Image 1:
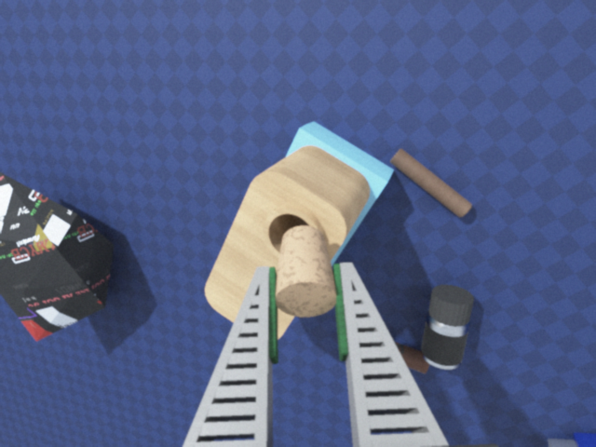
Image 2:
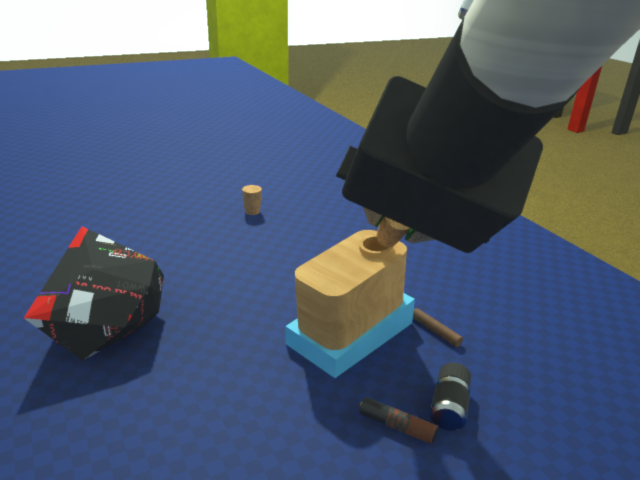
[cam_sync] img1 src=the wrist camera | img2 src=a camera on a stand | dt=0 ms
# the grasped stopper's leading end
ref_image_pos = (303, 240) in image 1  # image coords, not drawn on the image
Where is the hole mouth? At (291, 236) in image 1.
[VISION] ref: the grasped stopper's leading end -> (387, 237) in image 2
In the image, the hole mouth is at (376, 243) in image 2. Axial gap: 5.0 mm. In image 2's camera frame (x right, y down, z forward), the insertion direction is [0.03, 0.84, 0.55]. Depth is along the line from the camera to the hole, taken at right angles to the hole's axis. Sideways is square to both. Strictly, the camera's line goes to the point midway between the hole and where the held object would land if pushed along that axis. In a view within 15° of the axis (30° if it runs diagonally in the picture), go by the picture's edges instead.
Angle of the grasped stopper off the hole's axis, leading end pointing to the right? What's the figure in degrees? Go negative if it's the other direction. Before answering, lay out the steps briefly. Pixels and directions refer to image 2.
Leading end at (387, 237)
10 mm back along its center line: (391, 229)
If it were straight, that would be at (387, 224)
The difference has a component of 4.3 px to the right
At about 1.57 px/mm, that's 4.3 / 1.57 = 2.7 mm
Its tail end leans asin(2.7 / 10) = 16° that way, so its leading end points to the left
Answer: -16

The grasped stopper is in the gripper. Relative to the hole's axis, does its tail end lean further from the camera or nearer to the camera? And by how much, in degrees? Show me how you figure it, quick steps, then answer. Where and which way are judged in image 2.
Leading end at (387, 237)
10 mm back along its center line: (391, 229)
If it were straight, that would be at (387, 224)
The difference has a component of 3.3 px nearer to the camera
At about 0.8 px/mm, that's 3.3 / 0.8 = 4.1 mm
Its tail end leans asin(4.1 / 10) = 24° that way, so its leading end points further from the camera
Answer: Nearer, 24°

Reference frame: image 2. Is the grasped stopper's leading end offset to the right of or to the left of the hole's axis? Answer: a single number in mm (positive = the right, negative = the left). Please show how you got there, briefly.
Leading end at (387, 237), hole at (376, 243)
Gap along the axis ≈ 5.0 mm
Pushed straight in, it lands at (386, 243)
Its miss has a component of 10.4 px to the right
Scale that way ≈ 1.53 px/mm
Offset = 10.4 / 1.53 = 6.8 mm
Answer: 6.8
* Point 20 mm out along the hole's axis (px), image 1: (268, 262)
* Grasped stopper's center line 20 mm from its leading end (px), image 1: (305, 287)
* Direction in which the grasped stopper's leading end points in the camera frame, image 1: [-0.03, -0.71, 0.70]
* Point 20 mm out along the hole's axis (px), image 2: (377, 217)
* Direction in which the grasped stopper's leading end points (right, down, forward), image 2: [-0.20, 0.49, 0.85]
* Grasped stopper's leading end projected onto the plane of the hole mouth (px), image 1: (307, 234)

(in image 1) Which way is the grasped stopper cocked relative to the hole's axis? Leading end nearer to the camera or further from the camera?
Nearer

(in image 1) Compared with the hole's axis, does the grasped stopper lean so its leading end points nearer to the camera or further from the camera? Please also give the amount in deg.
Nearer, 6°
